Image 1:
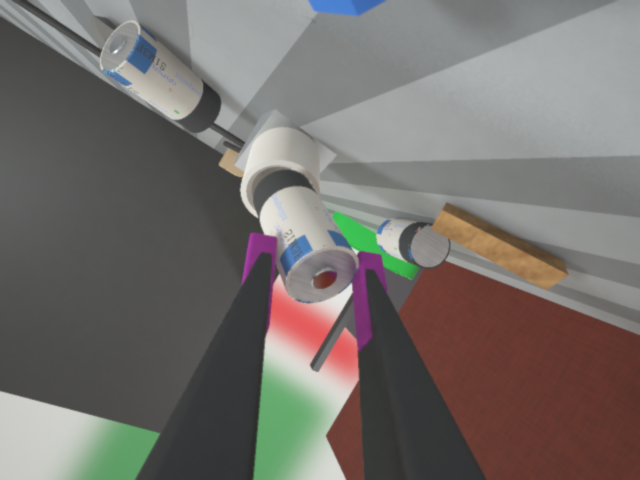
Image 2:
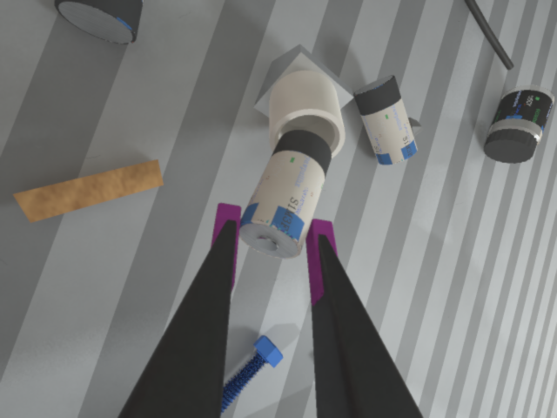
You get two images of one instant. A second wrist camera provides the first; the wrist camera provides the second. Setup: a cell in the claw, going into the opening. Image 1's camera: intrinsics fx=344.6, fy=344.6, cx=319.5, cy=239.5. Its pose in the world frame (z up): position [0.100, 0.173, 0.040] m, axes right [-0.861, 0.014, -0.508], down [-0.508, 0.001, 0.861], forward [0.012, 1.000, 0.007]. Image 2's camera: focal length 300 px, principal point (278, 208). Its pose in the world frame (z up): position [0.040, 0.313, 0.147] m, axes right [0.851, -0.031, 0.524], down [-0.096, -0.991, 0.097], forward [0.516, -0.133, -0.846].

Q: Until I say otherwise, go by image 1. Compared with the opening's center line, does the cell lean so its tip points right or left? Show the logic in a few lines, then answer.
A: Tip at (282, 196)
50 mm back along its center line: (323, 277)
If it were straight, that would be at (271, 287)
The difference has a component of 49.9 px right
At about 3.06 px/mm, that's 49.9 / 3.06 = 16.3 mm
Its tail end leans asin(16.3 / 50) = 19° that way, so its tip points left
So: Left

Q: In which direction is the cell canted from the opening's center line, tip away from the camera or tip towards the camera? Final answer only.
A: Away

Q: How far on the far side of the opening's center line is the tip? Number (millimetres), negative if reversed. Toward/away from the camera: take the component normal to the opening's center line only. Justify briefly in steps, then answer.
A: Image 1: tip at (282, 196), opening at (280, 195)
Image 2: tip at (304, 151), opening at (307, 141)
Let g be the gap along the axis, d the offset away from image 1's camera, and s the offset to the right in image 1
s ≈ 0.9 mm
In image 1 it looks 0.3 mm out along the axis: 0.59 g + 0.81 d = 0.3
In image 2 it looks 4.5 mm out along the axis: 0.67 g - 0.7 d - 0.24 s = 4.5
Solving: g = 4.2 mm, d = -2.7 mm
So: -2.7
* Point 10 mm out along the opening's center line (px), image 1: (279, 208)
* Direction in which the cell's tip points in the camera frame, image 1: [-0.35, -0.62, 0.70]
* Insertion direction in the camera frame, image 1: [-0.01, -0.69, 0.73]
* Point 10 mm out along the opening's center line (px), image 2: (308, 156)
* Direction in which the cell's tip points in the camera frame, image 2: [0.32, -0.79, 0.53]
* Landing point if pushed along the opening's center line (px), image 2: (303, 145)
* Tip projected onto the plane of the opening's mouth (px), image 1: (283, 190)
